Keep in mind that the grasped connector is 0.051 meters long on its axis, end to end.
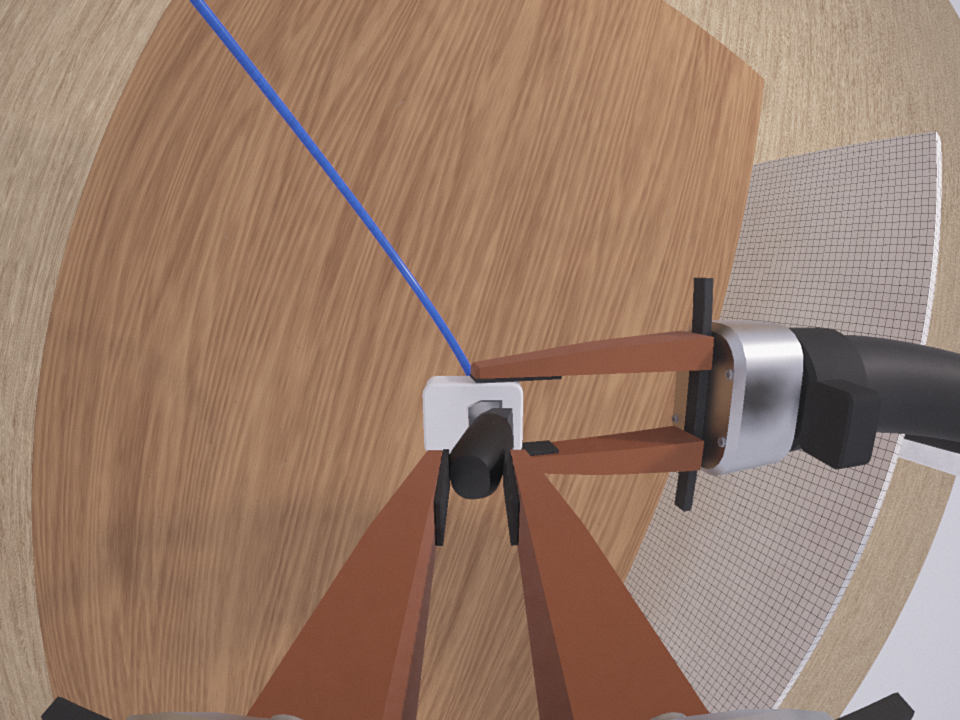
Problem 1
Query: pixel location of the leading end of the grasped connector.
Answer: [496, 427]

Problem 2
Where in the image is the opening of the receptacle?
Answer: [484, 420]

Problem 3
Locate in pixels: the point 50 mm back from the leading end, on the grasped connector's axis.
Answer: [470, 476]

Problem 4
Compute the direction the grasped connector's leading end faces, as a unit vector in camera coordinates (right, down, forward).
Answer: [0.20, -0.17, 0.96]

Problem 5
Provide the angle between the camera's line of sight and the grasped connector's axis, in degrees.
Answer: 20 degrees

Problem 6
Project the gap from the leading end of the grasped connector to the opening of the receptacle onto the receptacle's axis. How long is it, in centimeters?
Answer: 1.25 cm

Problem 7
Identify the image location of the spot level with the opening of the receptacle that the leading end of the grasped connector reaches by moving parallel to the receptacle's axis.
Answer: [495, 418]

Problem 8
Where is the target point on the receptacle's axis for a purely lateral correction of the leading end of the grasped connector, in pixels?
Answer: [484, 429]

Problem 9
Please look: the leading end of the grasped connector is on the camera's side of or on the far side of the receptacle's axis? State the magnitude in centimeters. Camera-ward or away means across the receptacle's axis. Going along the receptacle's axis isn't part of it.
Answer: camera's side, 0.05 cm

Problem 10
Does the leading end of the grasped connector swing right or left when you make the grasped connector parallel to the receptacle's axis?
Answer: left

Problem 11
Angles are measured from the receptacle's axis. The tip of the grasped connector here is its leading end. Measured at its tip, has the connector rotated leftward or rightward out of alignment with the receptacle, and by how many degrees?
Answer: Rightward, 12°

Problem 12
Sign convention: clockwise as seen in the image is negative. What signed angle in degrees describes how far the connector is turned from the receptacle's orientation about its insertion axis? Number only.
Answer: 3

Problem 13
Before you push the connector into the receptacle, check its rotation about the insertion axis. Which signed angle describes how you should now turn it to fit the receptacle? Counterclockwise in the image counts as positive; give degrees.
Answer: -3°

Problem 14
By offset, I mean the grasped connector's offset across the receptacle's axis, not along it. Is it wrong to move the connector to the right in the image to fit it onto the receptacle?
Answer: Yes
